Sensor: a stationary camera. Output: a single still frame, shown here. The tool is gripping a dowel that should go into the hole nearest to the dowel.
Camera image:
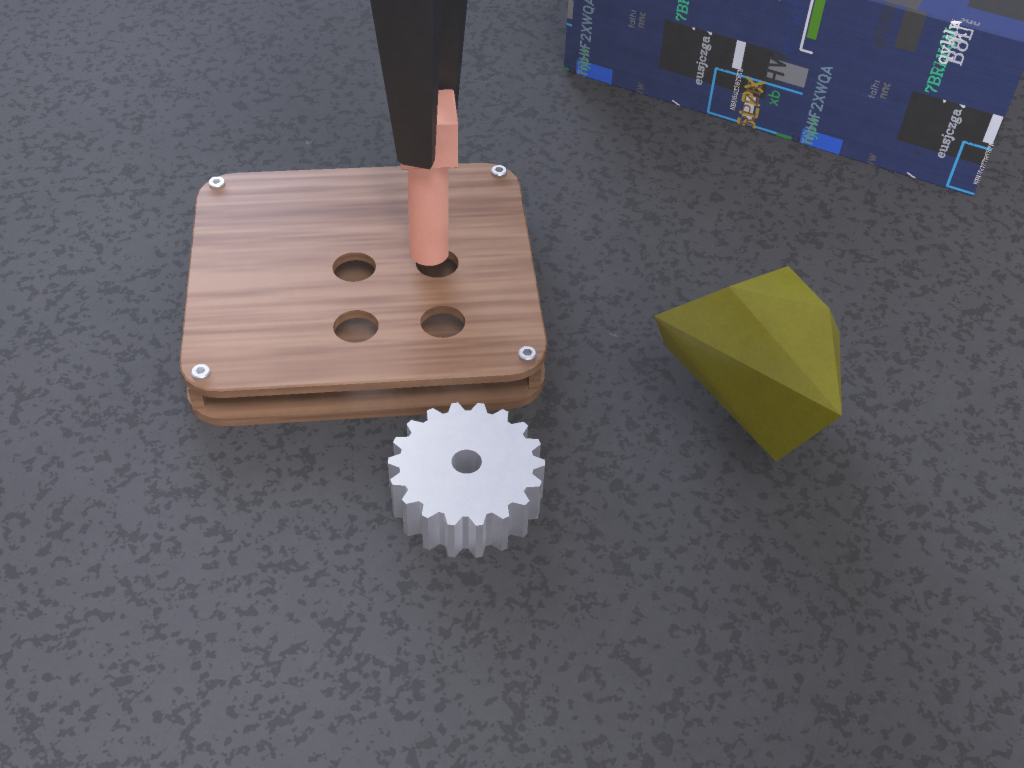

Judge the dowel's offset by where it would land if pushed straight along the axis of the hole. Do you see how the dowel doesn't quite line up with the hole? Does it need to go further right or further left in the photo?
It needs to go further right.

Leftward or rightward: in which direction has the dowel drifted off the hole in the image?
Leftward

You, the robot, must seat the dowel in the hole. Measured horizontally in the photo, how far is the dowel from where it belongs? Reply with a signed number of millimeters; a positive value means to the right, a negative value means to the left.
-2 mm
